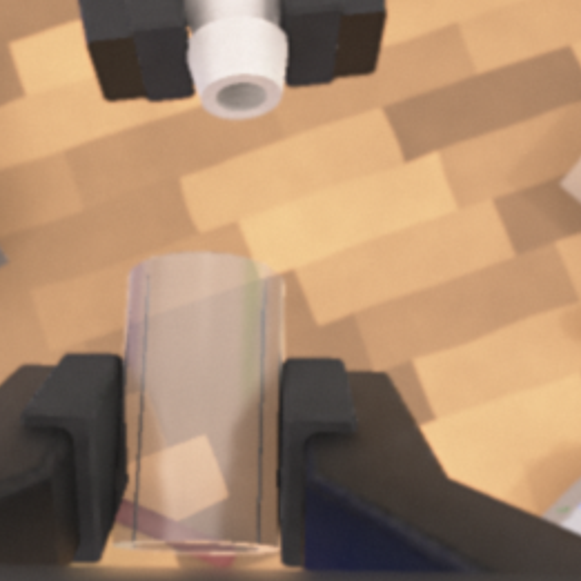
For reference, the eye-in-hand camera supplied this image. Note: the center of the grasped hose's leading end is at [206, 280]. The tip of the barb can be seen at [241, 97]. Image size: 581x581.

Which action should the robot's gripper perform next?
Swing the grasped hose's back end 6° right, pivoting on its leading end. Move the grasped hose 5.5 mm right and 3.6 mm away from the camera. Then slide it straight on.

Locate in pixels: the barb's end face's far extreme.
[242, 118]

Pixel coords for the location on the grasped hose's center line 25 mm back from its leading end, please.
[197, 520]

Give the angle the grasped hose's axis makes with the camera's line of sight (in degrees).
69°

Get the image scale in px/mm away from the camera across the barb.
4.8

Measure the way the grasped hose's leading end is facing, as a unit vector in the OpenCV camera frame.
[0.02, -0.97, 0.24]

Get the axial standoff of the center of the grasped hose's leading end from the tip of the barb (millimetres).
23.2 mm

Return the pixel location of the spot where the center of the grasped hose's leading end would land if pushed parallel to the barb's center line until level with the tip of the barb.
[191, 83]

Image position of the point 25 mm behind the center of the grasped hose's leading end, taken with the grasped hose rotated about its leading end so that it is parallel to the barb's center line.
[225, 519]
